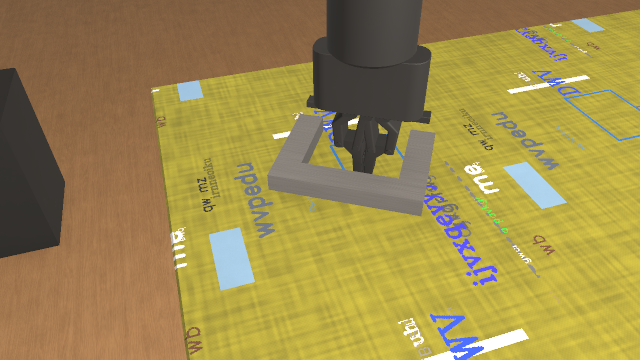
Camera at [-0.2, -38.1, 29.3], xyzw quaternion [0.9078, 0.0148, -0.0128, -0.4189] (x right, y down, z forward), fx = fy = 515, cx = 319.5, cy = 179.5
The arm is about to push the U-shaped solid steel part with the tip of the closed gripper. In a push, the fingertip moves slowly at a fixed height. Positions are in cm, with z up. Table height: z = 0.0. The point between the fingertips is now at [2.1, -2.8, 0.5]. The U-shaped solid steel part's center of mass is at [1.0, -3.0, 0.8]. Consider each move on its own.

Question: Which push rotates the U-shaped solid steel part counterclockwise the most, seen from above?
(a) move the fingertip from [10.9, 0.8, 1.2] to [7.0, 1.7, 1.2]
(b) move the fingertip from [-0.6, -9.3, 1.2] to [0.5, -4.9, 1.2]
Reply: (a)

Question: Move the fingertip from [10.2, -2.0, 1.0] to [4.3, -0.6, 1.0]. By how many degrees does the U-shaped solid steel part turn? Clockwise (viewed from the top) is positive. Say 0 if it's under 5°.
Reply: -11

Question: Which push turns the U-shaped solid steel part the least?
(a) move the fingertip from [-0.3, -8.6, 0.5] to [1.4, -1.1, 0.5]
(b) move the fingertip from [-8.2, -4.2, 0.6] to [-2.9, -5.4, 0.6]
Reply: (a)

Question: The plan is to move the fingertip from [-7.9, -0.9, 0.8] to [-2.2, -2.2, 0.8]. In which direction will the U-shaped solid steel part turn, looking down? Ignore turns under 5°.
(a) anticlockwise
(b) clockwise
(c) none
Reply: c

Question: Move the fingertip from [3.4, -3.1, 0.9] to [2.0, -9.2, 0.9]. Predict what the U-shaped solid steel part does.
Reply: It slides, and turns clockwise by about 20° (seen from above).

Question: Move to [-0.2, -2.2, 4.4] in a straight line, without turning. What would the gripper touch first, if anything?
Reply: Nothing

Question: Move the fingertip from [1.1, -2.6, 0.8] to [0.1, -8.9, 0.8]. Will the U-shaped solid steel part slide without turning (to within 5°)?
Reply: Yes

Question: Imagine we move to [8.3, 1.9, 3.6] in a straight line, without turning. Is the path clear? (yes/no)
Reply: yes

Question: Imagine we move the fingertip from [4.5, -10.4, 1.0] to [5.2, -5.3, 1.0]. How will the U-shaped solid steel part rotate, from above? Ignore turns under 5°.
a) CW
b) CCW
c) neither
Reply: b

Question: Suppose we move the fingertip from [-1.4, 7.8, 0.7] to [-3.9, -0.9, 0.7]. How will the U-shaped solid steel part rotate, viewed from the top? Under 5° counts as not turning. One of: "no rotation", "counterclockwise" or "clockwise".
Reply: counterclockwise

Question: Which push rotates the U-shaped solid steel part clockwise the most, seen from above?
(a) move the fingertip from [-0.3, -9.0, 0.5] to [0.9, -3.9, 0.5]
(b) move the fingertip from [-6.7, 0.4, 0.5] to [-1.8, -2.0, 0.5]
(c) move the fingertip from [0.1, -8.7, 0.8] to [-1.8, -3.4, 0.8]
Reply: (c)
